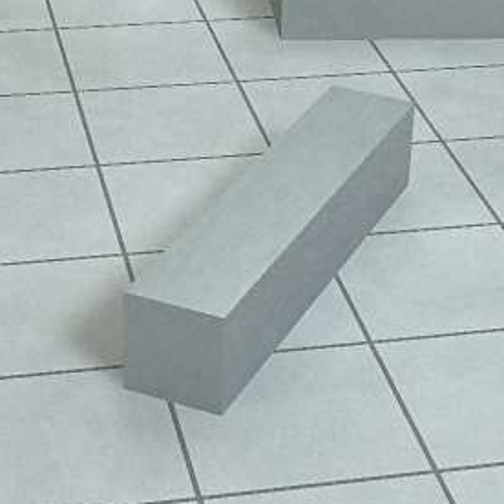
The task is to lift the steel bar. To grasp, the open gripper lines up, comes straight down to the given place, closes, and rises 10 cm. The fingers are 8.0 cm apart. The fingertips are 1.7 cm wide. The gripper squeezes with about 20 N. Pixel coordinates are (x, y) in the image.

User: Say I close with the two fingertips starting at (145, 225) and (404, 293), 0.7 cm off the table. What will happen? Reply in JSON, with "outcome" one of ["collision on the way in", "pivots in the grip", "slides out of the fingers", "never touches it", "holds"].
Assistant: {"outcome": "holds"}
